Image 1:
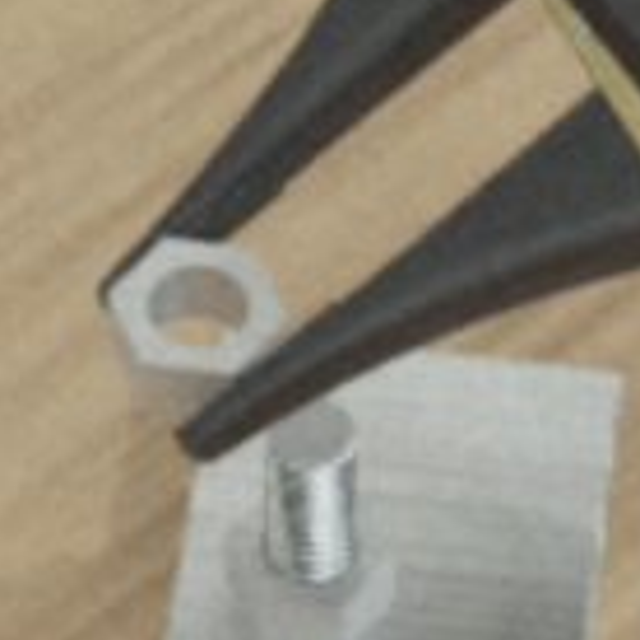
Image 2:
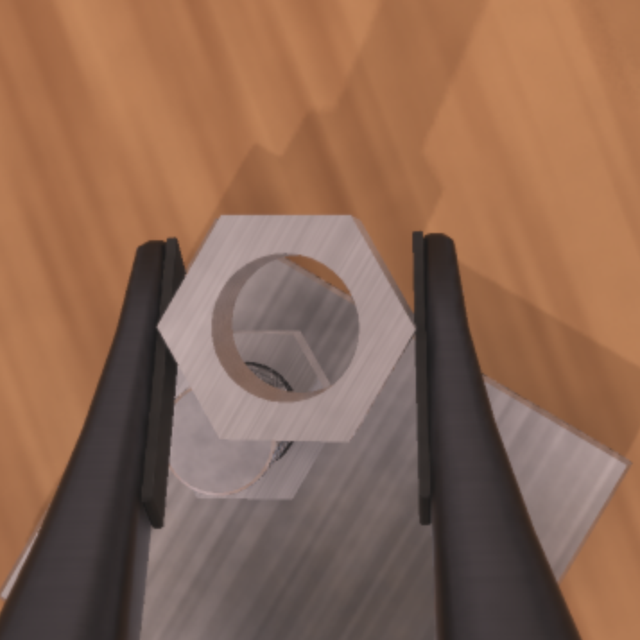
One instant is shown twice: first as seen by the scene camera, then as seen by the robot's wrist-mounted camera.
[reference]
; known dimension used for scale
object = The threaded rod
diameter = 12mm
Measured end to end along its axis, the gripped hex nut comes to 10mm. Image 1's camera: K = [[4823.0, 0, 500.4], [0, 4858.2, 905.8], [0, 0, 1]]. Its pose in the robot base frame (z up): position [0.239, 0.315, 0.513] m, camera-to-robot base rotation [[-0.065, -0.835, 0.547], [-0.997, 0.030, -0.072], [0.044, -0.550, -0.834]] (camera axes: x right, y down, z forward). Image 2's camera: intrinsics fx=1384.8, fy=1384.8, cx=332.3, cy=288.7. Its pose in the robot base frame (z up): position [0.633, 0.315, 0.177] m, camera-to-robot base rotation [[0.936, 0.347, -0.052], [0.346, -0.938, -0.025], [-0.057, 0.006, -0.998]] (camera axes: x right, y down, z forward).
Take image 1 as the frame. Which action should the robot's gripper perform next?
Tilt the gripped hex nut's back end 2° away from the viewer, pivoting on its leading end. Shift the gripped hex nut 14.3 mm to the right and 3.8 mm toward the viewer. Then push it straight on.
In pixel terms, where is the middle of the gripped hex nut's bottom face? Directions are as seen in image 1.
[197, 357]
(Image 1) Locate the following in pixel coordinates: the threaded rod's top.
[312, 431]
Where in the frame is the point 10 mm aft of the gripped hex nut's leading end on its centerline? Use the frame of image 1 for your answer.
[198, 307]
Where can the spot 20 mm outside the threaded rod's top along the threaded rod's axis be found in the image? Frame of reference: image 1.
[314, 327]
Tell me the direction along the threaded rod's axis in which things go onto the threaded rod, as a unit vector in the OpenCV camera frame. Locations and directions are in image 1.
[-0.04, 0.55, 0.83]
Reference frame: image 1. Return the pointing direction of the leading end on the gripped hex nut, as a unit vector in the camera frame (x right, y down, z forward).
[-0.07, 0.52, 0.85]
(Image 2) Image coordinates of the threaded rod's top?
[217, 438]
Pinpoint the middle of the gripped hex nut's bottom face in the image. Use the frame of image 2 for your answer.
[300, 323]
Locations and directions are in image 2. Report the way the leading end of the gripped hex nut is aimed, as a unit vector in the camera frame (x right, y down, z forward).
[0.10, -0.01, 0.99]
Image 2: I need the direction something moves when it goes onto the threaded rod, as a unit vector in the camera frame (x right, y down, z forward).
[0.06, -0.01, 1.00]
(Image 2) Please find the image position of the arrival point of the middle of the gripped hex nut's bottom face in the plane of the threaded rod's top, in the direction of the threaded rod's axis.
[307, 320]
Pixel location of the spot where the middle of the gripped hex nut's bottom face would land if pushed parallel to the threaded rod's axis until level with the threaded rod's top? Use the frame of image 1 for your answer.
[198, 407]
